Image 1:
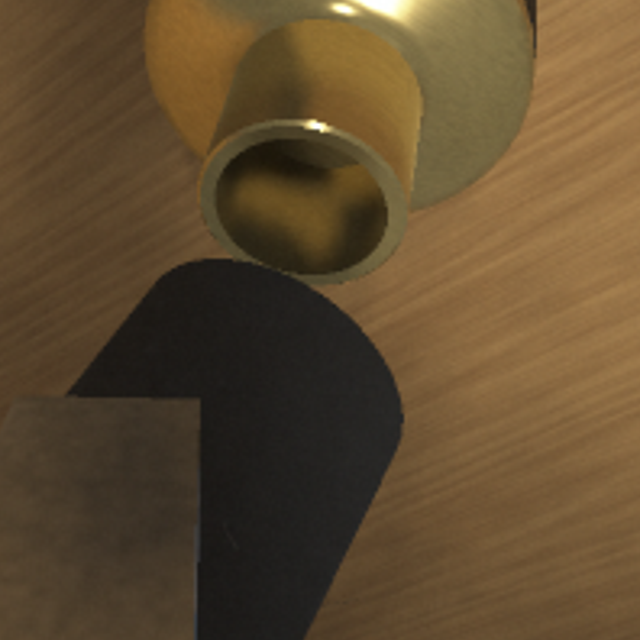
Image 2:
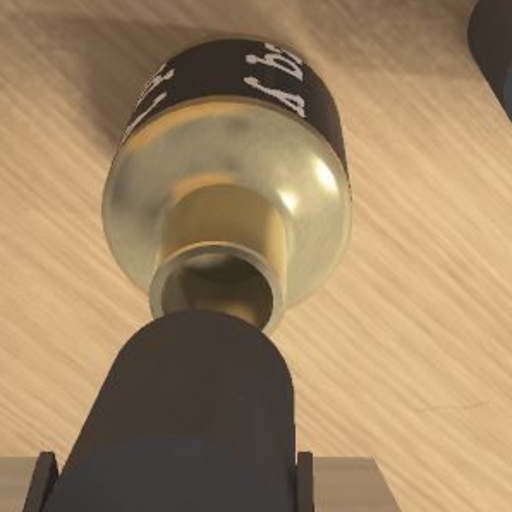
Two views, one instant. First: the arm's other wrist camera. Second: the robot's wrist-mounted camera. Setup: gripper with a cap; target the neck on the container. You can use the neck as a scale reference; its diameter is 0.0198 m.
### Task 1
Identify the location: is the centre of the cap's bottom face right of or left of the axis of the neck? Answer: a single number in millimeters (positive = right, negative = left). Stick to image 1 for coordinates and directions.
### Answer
1

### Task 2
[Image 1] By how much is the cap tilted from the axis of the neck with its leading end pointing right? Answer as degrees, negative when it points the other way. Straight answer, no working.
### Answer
16

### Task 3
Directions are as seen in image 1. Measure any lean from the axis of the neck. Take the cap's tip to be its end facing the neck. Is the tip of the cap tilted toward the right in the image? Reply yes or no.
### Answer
yes

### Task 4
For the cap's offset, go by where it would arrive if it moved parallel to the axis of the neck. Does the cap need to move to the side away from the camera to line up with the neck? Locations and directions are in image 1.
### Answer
No
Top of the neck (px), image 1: [300, 209]
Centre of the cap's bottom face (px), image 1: [268, 374]
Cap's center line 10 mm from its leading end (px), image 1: [209, 466]
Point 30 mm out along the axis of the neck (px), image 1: [236, 473]
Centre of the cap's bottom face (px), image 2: [200, 399]
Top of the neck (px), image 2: [217, 302]
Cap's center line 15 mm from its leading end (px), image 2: [186, 463]
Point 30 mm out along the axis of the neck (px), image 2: [197, 460]
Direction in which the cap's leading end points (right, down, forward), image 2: [0.00, -0.11, 0.99]
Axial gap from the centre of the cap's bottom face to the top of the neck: 20 mm
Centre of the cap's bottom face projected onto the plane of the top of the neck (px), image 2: [212, 305]
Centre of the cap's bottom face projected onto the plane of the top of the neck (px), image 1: [305, 215]
